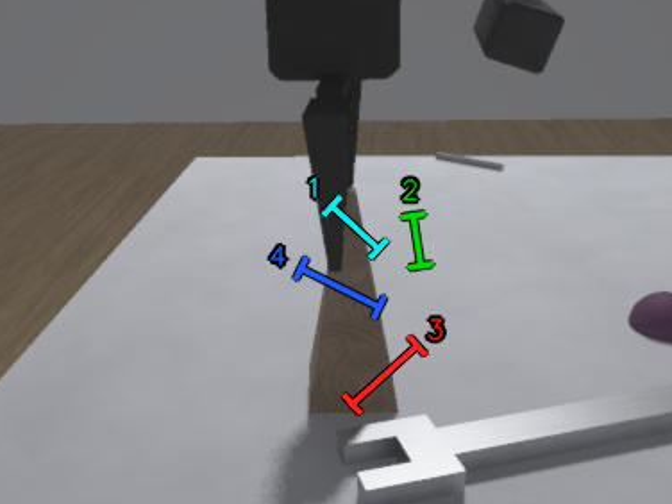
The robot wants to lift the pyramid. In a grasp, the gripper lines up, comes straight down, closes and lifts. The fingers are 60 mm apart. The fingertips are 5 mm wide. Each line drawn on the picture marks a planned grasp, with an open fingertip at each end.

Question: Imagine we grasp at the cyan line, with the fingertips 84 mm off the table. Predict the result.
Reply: It's held firmly, and lifts cleanly.
